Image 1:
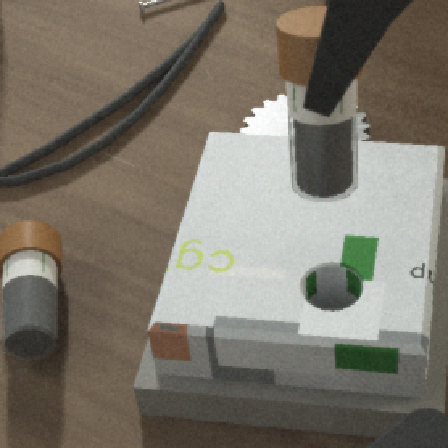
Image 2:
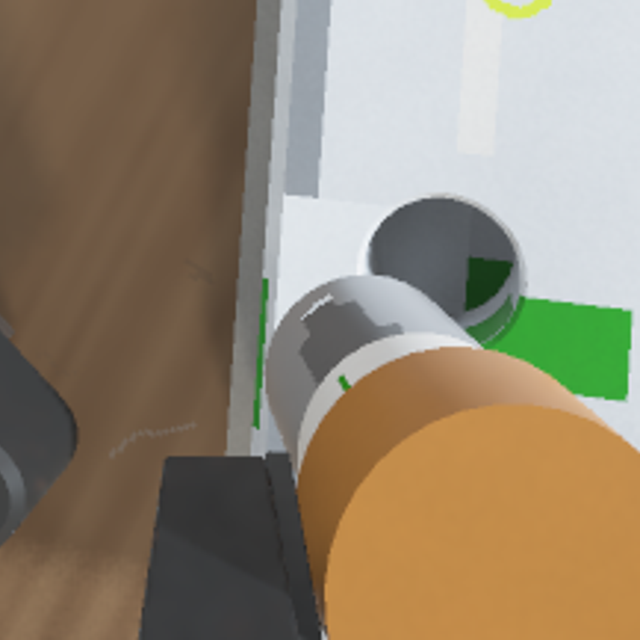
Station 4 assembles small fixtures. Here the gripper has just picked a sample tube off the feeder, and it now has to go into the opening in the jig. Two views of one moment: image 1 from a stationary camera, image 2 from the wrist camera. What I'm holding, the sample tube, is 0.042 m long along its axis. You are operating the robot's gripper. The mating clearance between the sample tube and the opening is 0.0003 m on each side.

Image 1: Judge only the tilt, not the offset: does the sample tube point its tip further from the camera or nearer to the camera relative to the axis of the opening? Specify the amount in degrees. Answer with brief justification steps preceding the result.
If it were straight, the sample tube would be seen about 47° from end-on
It's seen about 61° from end-on
Its tail end leans 61 - 47 = 14° further from the camera, so its tip points nearer to the camera
So: nearer, 14 deg
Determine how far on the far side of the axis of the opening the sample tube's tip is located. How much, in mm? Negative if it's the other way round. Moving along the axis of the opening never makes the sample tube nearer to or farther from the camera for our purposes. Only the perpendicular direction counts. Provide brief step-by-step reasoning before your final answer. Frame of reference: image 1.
Tip at (324,187), opening at (332,286)
Gap along the axis ≈ 41.6 mm
Pushed straight in, it lands at (329,301)
Its miss has a component of 14.9 px nearer to the camera
Scale that way ≈ 2.81 px/mm
Offset = 14.9 / 2.81 = 5.3 mm
So: -5.3
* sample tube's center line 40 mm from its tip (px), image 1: (319,30)
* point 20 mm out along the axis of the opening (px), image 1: (330,234)
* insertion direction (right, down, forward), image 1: [0.04, 0.71, 0.70]
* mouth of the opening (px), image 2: (441,276)
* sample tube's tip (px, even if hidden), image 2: (363,373)
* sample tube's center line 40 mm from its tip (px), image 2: (504,581)
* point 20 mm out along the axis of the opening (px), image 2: (437,319)
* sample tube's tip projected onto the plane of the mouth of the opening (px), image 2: (390,269)
